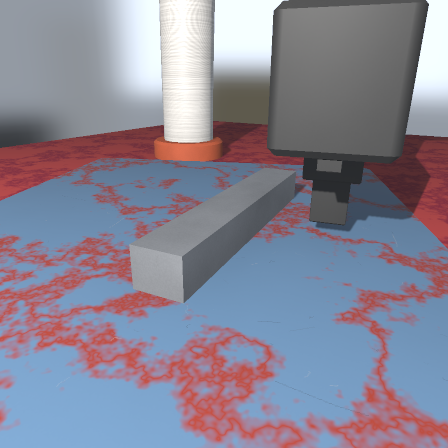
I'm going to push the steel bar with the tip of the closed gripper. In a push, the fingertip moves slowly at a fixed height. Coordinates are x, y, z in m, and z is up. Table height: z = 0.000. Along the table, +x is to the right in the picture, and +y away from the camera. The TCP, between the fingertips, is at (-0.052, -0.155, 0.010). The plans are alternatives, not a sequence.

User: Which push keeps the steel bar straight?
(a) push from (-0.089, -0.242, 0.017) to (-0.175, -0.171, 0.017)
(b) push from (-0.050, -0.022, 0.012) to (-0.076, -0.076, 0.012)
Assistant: (b)
